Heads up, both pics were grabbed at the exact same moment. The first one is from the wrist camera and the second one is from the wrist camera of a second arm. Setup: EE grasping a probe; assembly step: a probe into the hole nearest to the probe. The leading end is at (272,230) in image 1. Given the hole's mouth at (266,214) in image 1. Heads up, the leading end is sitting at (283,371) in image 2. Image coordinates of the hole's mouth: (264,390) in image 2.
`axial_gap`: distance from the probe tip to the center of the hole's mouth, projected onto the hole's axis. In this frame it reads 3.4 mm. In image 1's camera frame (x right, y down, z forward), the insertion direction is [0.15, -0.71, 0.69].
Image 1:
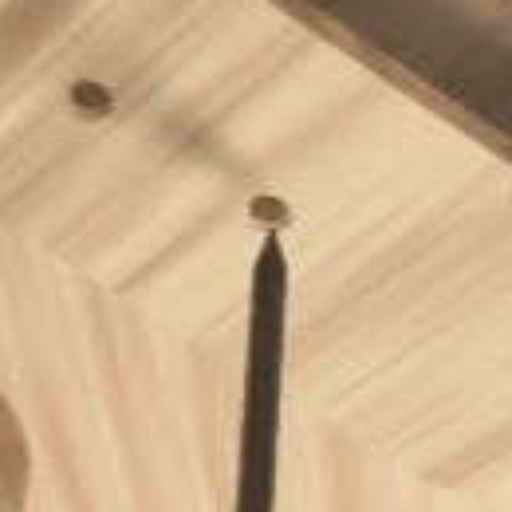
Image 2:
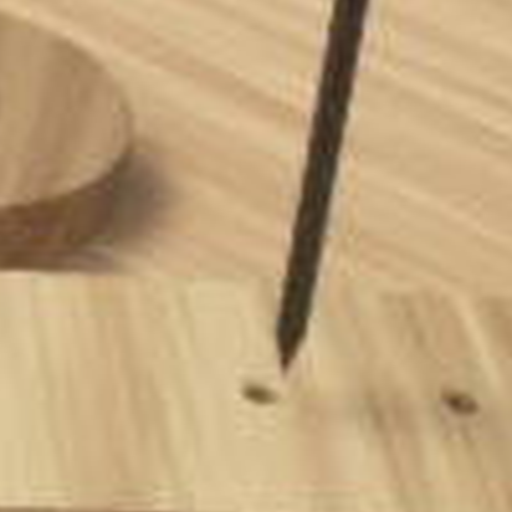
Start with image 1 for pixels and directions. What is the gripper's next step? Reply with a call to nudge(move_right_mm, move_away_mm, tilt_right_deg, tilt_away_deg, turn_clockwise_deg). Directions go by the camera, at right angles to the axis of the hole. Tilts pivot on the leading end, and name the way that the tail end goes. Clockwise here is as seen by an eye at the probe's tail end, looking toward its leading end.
nudge(-0.6, 2.0, -3, 0, 0)
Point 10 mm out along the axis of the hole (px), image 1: (252,314)
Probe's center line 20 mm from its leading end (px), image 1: (258,448)
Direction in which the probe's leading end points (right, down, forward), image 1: [0.10, -0.72, 0.69]
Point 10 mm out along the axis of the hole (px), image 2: (287,288)
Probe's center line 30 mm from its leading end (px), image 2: (343,42)
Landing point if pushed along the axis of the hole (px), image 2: (275,405)
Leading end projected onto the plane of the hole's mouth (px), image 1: (277,197)
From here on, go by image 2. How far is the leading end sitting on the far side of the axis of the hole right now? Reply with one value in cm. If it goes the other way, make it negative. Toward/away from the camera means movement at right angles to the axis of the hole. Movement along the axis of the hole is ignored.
-0.2
